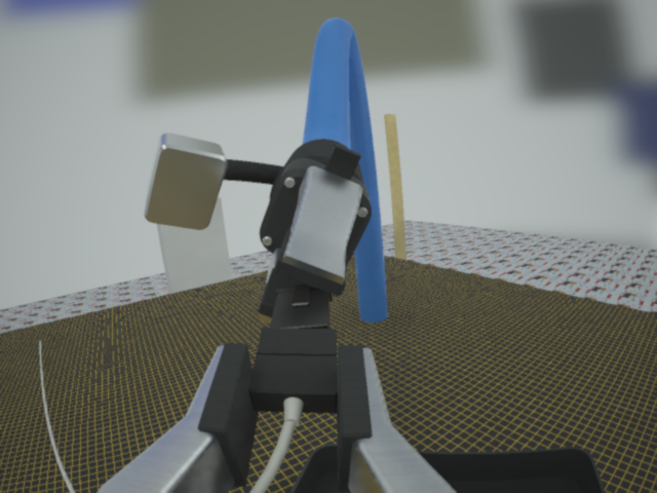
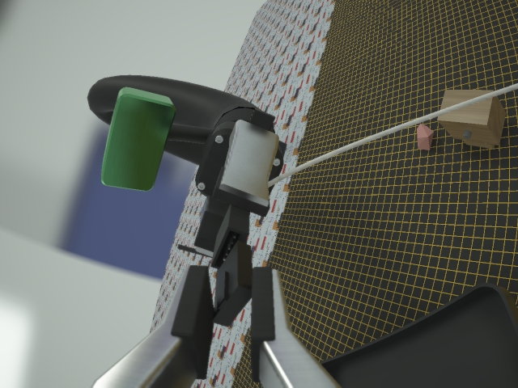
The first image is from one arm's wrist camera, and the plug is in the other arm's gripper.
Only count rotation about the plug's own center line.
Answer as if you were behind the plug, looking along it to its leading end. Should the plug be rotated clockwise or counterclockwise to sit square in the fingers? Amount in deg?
counterclockwise, 29°
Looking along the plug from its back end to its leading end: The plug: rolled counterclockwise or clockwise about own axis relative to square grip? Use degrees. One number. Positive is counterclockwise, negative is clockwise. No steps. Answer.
-29
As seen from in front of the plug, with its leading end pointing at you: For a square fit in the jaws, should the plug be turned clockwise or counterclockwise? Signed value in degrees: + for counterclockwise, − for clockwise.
-29
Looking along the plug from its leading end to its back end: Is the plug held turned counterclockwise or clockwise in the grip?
counterclockwise
